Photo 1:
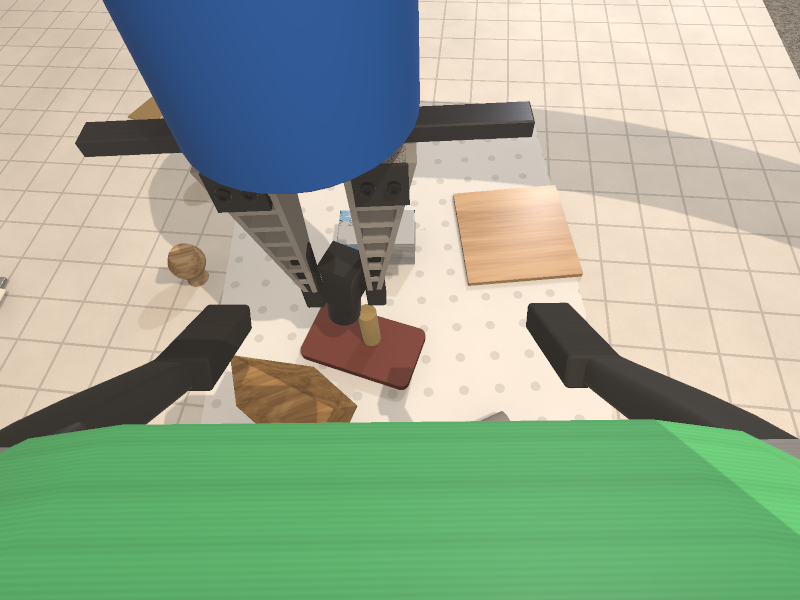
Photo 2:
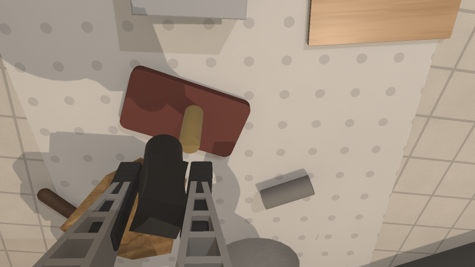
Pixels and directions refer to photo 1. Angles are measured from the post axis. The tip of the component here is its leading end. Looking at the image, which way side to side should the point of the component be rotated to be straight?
Right
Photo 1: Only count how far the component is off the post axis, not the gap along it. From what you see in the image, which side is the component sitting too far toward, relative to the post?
The left
